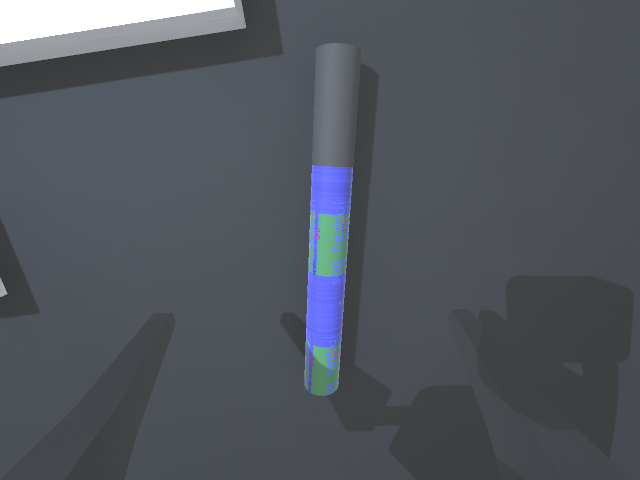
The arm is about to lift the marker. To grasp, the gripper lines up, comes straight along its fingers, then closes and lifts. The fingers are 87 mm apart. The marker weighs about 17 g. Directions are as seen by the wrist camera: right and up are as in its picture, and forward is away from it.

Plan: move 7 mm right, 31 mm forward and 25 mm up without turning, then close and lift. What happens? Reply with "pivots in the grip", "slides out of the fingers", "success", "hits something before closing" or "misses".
success

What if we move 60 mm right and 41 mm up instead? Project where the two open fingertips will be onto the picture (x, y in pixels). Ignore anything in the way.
[367, 185] and [638, 184]

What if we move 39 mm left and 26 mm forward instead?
[103, 301] and [324, 298]

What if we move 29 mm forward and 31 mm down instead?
[206, 375] and [420, 371]

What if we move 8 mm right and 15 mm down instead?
[200, 365] and [475, 360]

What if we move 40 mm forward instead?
[215, 295] and [412, 292]
